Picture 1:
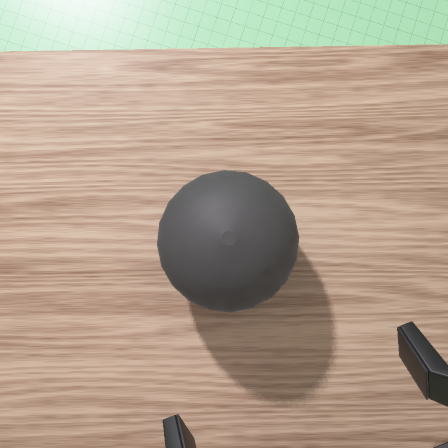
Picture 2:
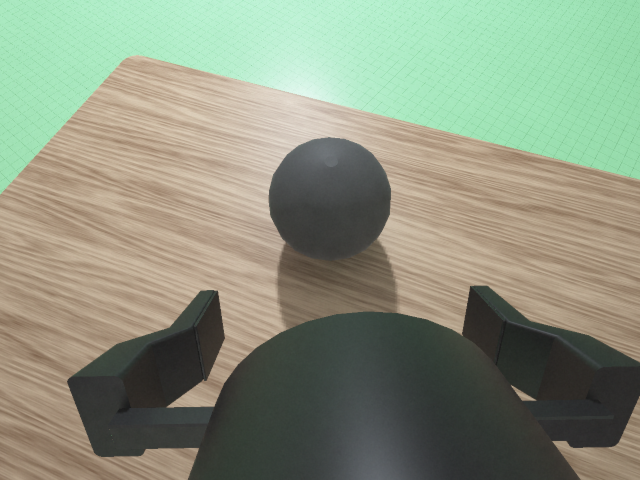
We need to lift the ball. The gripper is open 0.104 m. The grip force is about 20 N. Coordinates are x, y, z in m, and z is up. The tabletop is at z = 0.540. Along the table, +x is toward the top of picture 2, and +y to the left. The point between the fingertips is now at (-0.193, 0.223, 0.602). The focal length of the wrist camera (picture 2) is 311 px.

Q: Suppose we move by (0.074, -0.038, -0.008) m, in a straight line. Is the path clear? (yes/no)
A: no

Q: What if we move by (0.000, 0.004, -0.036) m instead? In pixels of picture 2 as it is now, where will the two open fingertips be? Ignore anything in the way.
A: (234, 328) and (430, 324)

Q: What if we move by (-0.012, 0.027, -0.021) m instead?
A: (174, 348) and (394, 344)

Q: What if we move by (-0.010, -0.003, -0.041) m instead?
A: (246, 348) and (441, 344)

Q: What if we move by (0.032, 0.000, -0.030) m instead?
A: (245, 267) and (431, 263)

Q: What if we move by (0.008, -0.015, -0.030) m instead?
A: (268, 310) and (466, 306)

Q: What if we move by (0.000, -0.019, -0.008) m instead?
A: (268, 318) and (500, 313)

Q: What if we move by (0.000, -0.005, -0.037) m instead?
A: (250, 328) and (445, 325)
